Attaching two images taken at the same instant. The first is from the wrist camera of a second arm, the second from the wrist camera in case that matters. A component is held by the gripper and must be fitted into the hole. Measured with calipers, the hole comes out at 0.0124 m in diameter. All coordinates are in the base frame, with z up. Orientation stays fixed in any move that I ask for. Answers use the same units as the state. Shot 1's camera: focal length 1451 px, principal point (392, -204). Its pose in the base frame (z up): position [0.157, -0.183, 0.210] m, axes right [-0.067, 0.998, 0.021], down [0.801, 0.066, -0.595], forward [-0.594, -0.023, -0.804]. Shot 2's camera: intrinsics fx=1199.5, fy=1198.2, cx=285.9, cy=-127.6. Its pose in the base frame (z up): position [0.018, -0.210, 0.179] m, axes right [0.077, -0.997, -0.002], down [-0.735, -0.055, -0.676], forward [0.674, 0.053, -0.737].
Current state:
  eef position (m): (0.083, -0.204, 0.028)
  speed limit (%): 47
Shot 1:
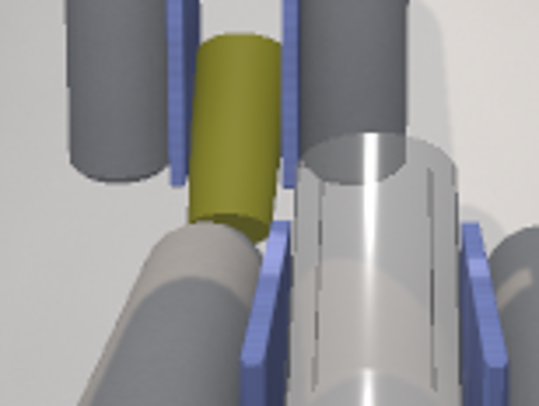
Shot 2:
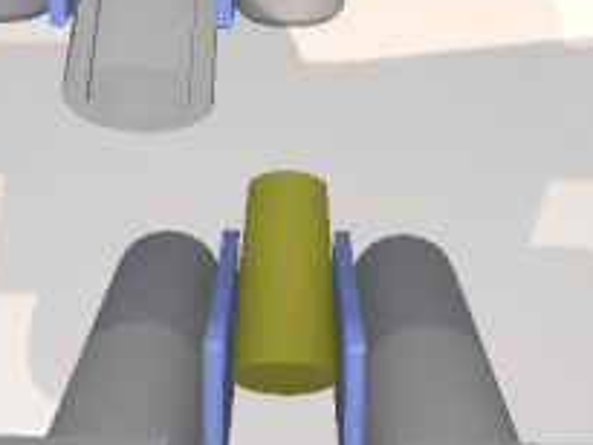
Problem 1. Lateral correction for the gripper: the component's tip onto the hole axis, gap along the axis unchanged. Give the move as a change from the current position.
(-0.003, 0.018, 0.020)

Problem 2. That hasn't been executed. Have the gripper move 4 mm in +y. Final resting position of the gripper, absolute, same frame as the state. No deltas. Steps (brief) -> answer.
Now at (0.083, -0.204, 0.028)
Move by (0.000, 0.004, 0.000)
x: 0.083 + 0.000 = 0.083
y: -0.204 + 0.004 = -0.200
z: 0.028 + 0.000 = 0.028
=> (0.083, -0.200, 0.028)
